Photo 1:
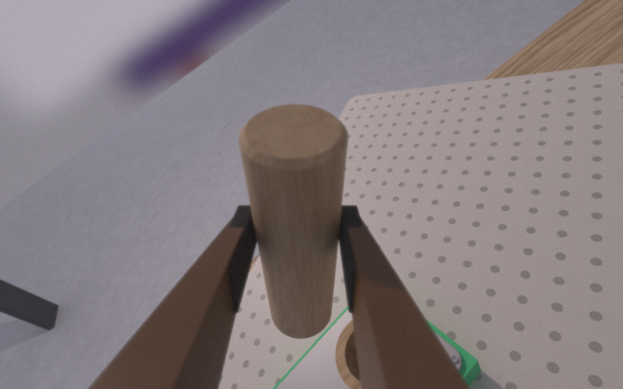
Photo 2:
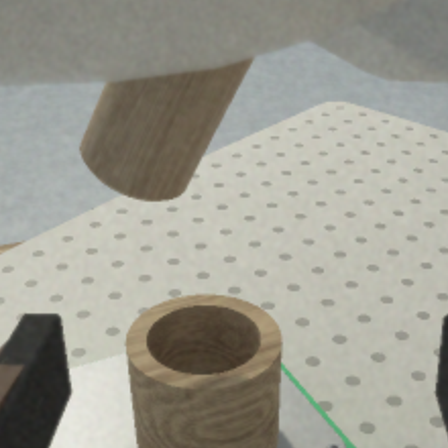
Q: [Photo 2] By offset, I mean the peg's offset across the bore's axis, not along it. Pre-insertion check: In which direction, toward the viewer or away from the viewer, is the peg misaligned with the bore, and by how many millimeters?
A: Away from the viewer, 16 mm
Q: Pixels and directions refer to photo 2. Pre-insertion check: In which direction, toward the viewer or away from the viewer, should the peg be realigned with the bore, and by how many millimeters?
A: Toward the viewer, 16 mm
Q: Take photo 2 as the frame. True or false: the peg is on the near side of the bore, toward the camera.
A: False
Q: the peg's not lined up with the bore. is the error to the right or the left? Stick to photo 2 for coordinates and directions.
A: to the left
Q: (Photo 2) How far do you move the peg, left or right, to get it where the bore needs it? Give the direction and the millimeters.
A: 18 mm right
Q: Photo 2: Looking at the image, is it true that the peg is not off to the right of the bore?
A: Yes
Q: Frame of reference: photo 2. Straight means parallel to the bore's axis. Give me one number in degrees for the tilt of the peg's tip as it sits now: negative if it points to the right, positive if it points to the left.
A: +24°
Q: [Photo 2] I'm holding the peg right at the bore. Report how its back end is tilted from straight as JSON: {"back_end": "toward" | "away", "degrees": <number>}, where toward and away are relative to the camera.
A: {"back_end": "toward", "degrees": 7}
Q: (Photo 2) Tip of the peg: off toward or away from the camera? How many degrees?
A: Away, 7°
